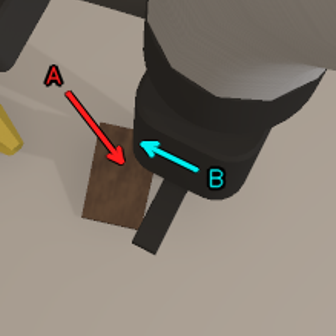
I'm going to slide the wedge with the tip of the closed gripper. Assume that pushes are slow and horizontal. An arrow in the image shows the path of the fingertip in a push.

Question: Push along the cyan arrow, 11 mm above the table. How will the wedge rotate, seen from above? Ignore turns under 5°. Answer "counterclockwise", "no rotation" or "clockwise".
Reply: counterclockwise
